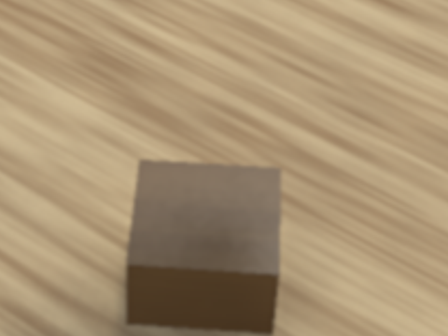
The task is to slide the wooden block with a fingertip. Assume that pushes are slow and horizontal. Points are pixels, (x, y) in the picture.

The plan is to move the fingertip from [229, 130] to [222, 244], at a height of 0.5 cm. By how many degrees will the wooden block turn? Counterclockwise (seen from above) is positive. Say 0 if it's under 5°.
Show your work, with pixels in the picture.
In the picture, it goes mostly down.
The center of mass is at [204, 245]. Projected to the push's height, it's at [204, 264].
The push's line passes right of the center of mass.
Pushing down, right of the center of mass, turns it clockwise.
Answer: -11
